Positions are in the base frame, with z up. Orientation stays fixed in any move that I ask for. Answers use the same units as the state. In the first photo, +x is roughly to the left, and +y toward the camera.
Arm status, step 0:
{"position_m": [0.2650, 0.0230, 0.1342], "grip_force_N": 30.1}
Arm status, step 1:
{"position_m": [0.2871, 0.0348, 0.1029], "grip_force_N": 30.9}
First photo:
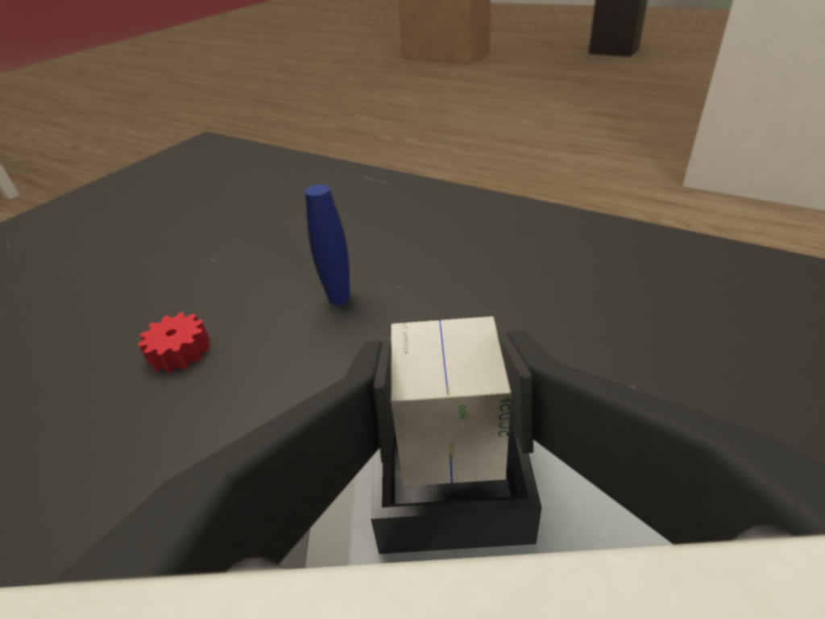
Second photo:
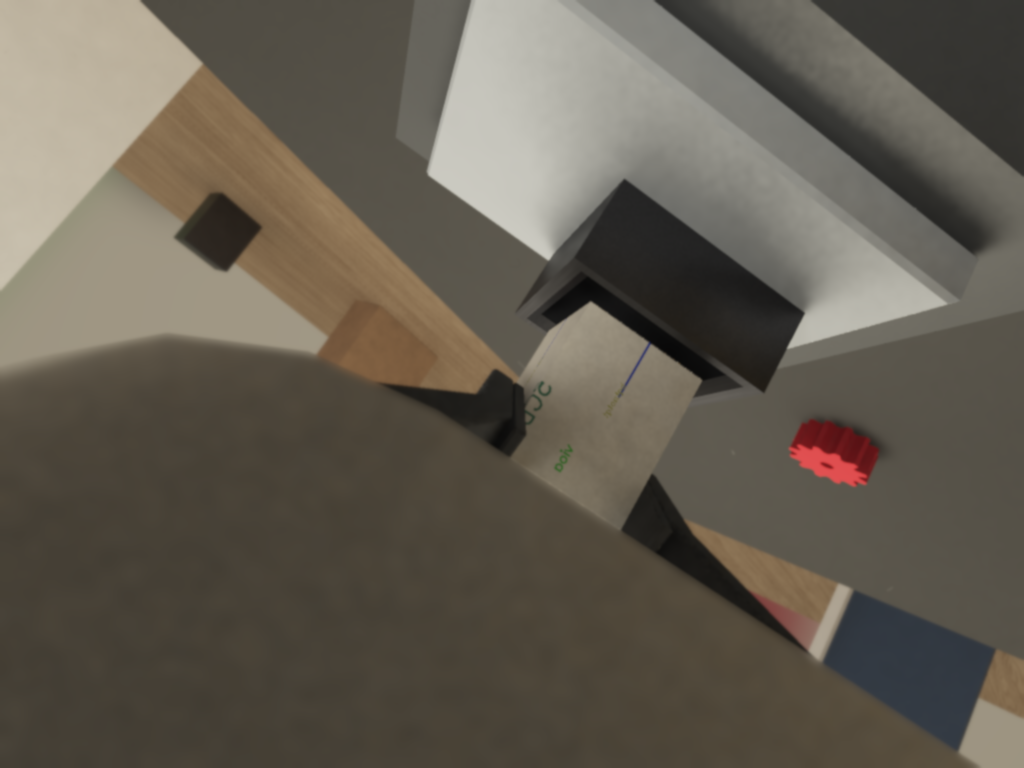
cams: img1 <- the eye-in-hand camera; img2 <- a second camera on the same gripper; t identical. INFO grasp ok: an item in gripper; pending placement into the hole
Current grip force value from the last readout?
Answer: 30.9 N
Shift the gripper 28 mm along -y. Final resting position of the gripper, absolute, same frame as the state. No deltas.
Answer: [0.2871, 0.0068, 0.1029]
